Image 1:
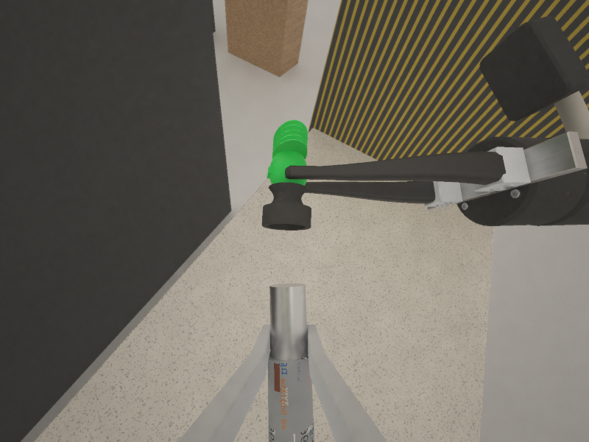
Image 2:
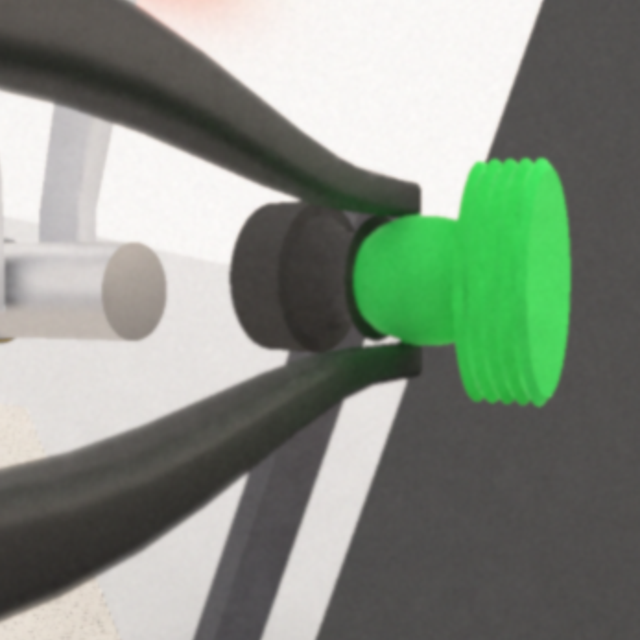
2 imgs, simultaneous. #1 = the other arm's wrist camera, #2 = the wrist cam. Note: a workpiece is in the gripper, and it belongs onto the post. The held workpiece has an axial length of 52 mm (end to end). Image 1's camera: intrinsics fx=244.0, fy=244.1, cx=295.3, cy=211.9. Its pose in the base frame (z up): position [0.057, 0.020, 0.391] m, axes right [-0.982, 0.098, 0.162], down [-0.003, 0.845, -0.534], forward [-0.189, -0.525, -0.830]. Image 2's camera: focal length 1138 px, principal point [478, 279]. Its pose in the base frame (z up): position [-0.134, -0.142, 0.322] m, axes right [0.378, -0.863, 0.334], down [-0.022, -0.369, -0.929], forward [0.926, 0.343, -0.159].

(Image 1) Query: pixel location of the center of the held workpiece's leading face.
[286, 227]
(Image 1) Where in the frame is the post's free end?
[287, 285]
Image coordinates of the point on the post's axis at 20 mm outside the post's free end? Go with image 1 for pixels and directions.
[286, 246]
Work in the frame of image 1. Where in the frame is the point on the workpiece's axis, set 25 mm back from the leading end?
[288, 182]
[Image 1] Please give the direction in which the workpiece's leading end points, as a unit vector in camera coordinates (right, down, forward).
[-0.03, 0.98, -0.21]
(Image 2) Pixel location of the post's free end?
[135, 291]
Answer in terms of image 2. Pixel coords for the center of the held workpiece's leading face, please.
[274, 275]
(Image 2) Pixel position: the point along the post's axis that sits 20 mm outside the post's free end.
[226, 292]
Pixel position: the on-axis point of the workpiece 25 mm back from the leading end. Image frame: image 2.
[398, 279]
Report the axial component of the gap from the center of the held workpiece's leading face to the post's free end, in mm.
29.9
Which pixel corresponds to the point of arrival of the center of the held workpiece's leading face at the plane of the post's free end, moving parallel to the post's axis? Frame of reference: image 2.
[136, 275]
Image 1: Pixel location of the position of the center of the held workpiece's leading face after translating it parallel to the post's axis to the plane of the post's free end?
[287, 285]
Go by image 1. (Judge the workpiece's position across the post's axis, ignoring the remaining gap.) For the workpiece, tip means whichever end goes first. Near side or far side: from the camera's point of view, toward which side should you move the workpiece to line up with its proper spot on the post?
Far side
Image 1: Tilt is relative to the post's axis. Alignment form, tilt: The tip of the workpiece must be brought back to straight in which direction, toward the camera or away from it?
The tip must be brought back 2° away from the camera.
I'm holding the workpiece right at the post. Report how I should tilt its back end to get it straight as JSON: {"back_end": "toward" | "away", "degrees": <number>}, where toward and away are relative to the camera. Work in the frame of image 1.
{"back_end": "toward", "degrees": 2}
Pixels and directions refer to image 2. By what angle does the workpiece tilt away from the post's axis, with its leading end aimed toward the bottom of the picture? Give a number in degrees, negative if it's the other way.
-1
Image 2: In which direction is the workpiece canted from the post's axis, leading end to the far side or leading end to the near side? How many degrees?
4° to the far side
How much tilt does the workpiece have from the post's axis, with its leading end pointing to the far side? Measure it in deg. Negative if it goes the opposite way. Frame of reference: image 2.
4
